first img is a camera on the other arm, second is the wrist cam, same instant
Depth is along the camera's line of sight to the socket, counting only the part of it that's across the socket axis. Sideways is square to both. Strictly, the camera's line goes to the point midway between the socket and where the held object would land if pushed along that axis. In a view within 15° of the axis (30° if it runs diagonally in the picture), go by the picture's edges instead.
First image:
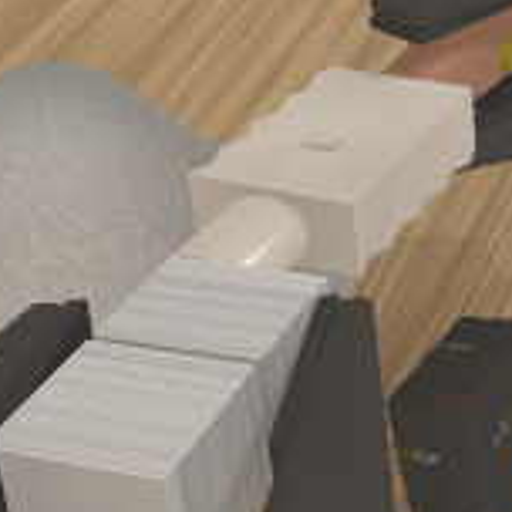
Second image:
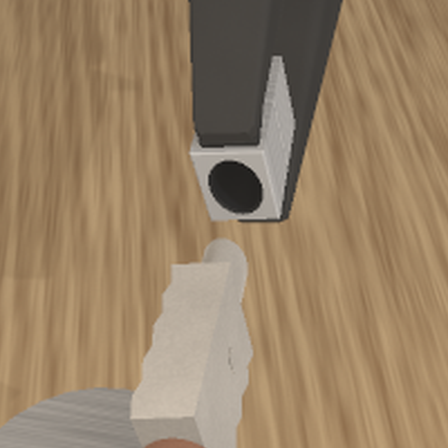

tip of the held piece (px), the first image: (204, 286)
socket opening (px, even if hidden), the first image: (257, 320)
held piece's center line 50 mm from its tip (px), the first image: (391, 118)
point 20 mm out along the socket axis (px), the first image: (328, 235)
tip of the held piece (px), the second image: (226, 261)
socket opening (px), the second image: (236, 188)
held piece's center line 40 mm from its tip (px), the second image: (193, 399)
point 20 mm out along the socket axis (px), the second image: (222, 254)
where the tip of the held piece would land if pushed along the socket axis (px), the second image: (232, 230)
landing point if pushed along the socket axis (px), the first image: (164, 329)
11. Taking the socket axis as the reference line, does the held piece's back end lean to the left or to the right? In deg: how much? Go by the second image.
left, 1°
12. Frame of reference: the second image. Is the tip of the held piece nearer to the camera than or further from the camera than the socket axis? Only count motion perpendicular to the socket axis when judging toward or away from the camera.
further
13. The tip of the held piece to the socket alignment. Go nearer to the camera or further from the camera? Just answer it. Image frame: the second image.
nearer
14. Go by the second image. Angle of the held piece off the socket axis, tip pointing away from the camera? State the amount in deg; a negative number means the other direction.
+6
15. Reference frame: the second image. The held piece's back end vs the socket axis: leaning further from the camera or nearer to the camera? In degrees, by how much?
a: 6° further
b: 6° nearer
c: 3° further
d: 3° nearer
b
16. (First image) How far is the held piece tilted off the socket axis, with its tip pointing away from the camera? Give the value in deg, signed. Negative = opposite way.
+5
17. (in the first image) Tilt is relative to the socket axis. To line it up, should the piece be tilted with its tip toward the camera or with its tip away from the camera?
Tilt it 5° with its tip toward the camera.
